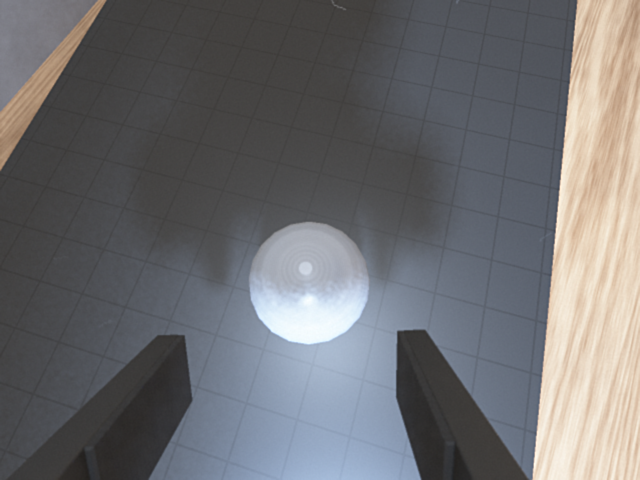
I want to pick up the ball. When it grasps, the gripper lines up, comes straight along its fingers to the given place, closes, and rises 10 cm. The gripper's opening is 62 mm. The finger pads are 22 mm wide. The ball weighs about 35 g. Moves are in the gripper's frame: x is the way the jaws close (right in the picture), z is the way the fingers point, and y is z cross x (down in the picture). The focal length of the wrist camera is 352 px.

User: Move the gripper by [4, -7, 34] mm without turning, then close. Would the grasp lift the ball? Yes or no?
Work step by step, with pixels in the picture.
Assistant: Open fingertips: [230, 301] and [389, 298]
Their height above the table: 28 mm
Way in: clear.
The fingers overlap it by 17 mm from their tips.
Width at the pads: 45 mm
Once gripped, the pads press on it about 20° from head-on.
Weight: about 35 g
Center of mass: [309, 281]
The pads can hold that.
Answer: Yes

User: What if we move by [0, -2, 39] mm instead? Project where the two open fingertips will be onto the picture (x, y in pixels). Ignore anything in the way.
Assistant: [224, 309] and [377, 306]

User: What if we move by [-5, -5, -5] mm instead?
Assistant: [164, 361] and [383, 357]

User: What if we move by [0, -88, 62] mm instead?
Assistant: [222, 95] and [370, 90]
